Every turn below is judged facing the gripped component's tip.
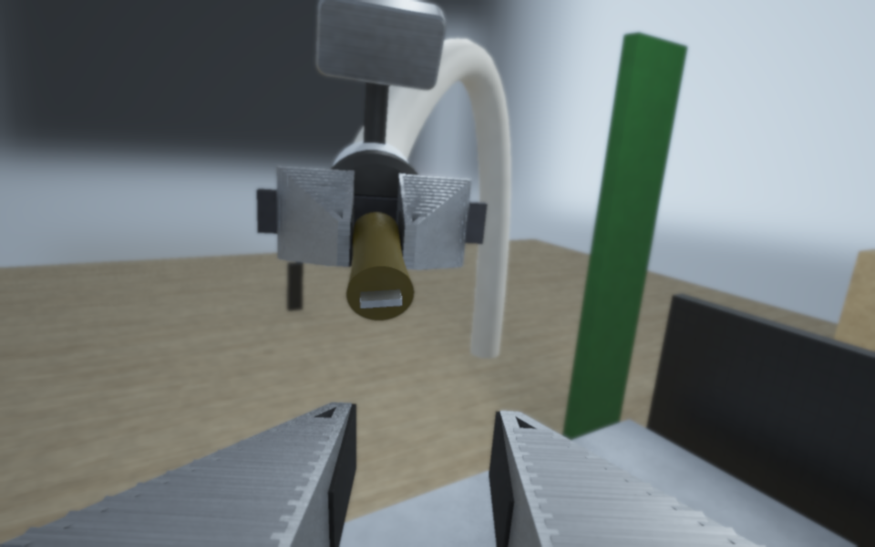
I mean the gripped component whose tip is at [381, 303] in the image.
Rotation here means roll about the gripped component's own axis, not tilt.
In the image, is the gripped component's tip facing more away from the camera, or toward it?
Toward

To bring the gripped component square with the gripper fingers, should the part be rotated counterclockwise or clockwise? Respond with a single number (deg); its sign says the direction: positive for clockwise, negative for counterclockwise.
6

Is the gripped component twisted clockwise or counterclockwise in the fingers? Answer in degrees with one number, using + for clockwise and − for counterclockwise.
-6
